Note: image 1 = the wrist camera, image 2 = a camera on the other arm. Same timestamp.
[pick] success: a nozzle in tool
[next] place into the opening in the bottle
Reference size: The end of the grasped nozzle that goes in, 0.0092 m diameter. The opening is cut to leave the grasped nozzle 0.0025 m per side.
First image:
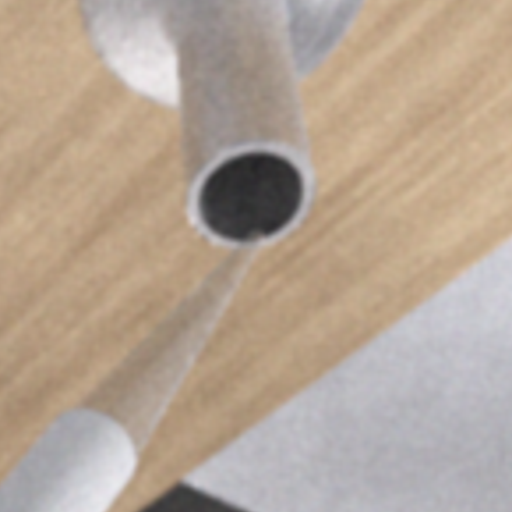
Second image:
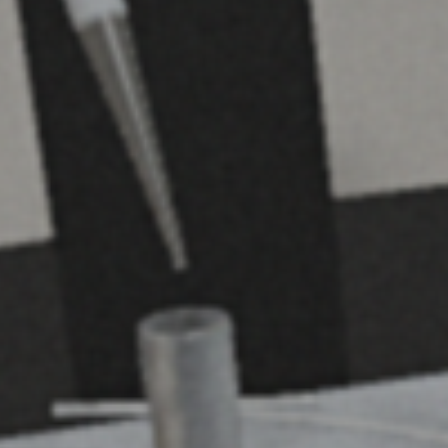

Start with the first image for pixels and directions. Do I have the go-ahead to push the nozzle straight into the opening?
Not yet. Swing the nozzle's tail end 23° right and 12° away from the camera, pivoting on its leading end. Then slide it straight in.
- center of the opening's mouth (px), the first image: x=250, y=198
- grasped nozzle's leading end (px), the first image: x=258, y=236
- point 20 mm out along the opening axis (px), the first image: x=261, y=289
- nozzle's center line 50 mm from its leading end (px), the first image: x=92, y=448
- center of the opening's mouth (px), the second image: x=183, y=322
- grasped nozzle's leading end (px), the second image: x=181, y=266
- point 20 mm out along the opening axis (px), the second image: x=169, y=218
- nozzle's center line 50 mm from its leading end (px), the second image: x=101, y=20
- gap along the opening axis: 11 mm
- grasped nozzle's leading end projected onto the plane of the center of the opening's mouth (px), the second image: x=188, y=320
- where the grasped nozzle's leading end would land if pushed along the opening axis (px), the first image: x=252, y=190

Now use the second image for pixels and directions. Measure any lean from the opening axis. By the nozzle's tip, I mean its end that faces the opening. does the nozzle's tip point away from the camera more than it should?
no

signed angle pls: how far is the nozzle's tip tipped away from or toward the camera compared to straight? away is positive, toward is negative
-24°
